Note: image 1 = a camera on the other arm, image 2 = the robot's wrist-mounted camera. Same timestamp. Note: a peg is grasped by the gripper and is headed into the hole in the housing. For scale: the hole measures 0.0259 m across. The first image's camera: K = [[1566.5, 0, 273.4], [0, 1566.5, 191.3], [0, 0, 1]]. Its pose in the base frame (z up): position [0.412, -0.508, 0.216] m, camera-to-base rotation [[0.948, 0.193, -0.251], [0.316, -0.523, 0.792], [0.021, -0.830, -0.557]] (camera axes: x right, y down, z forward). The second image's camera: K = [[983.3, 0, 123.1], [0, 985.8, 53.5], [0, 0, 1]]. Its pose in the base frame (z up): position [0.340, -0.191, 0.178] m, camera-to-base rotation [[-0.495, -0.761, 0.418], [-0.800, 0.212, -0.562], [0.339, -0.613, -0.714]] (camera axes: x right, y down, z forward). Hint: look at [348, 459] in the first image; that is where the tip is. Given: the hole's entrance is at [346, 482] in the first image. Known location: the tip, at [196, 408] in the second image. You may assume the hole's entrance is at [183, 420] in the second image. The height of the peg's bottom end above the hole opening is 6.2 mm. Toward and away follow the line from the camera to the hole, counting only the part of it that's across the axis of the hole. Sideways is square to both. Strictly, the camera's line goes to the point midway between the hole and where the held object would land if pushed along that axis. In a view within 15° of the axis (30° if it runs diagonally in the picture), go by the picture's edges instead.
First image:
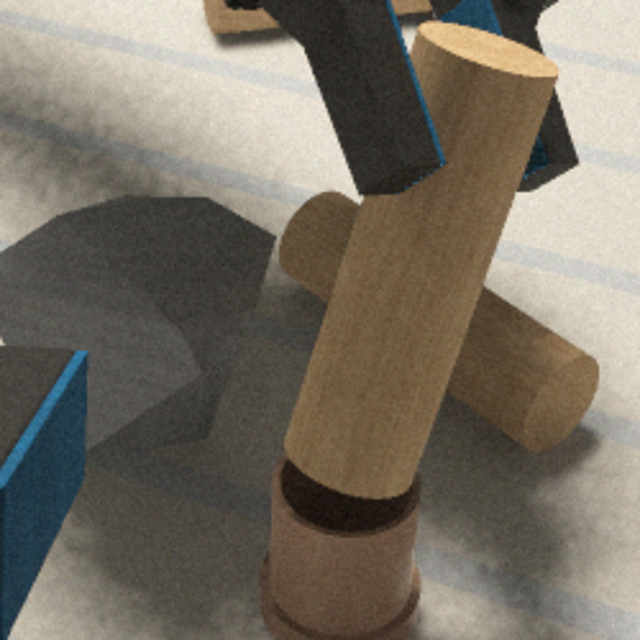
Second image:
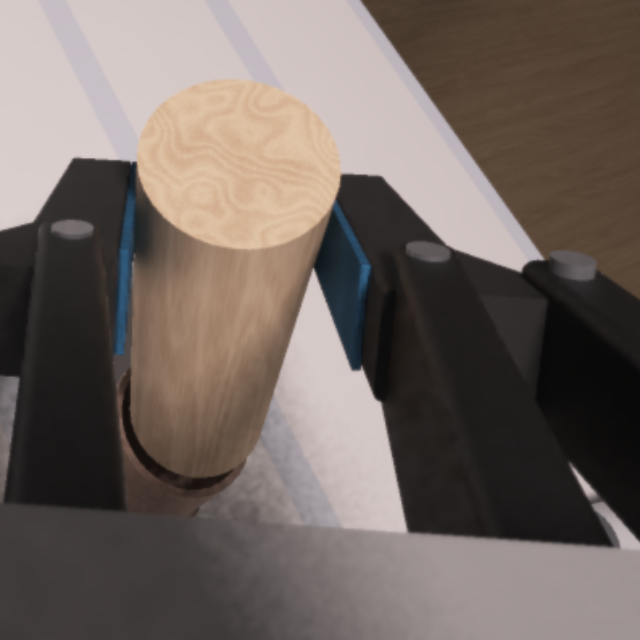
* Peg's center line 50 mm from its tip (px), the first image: [428, 225]
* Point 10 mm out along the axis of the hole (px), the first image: [349, 444]
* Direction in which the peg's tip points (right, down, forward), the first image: [-0.27, 0.90, 0.34]
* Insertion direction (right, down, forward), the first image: [-0.02, 0.83, 0.56]
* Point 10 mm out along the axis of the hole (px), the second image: [204, 401]
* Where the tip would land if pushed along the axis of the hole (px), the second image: [184, 419]
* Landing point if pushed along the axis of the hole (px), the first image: [346, 483]
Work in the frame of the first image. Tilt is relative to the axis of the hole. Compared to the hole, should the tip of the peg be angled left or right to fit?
Right.
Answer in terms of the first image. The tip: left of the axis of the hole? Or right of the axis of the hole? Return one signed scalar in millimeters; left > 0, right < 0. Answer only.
0
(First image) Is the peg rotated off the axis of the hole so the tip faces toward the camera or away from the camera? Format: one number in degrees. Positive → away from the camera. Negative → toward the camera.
-14.3
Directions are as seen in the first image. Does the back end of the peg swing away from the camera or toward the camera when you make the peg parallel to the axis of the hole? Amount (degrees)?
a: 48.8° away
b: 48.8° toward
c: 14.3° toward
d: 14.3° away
c
